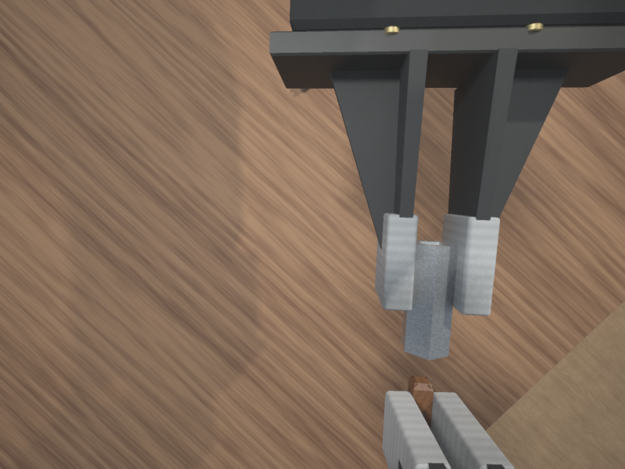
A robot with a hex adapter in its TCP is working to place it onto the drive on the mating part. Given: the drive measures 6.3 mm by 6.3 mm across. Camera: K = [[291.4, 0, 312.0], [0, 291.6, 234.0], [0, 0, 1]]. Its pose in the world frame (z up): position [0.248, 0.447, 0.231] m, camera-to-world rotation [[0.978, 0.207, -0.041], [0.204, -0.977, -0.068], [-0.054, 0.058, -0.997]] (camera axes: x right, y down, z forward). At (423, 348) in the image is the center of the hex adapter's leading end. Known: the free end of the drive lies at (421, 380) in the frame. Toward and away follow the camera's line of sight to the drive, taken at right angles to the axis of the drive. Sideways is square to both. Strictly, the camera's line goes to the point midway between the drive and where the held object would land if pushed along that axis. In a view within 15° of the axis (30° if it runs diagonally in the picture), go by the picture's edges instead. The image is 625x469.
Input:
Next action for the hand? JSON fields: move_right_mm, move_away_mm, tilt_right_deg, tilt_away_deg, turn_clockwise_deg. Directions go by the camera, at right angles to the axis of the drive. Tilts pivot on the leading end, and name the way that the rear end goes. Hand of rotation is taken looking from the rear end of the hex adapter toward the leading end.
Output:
{"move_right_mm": 0.0, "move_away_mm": -0.2, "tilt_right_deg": 0, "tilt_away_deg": 0, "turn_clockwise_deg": -5}
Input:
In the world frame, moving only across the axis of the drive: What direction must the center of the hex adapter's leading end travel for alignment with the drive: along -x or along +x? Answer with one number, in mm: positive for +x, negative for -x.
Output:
-0.1
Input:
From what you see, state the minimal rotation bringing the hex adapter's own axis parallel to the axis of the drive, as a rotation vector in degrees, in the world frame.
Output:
[0, 0, 0]
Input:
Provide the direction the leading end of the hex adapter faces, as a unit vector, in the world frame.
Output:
[0.17, -0.98, -0.06]
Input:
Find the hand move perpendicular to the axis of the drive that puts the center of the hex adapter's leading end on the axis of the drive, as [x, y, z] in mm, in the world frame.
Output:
[-0.1, 0.0, 0.2]
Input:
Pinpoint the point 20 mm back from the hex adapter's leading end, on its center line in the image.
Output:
(428, 287)
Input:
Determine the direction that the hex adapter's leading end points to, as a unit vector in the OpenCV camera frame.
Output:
[-0.03, 0.99, 0.12]
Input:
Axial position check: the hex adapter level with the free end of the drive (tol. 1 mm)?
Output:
no
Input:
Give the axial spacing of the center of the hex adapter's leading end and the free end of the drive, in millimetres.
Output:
10.6 mm
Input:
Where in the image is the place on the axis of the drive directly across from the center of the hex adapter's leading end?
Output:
(423, 348)
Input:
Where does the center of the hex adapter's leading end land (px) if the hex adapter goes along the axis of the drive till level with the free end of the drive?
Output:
(421, 379)
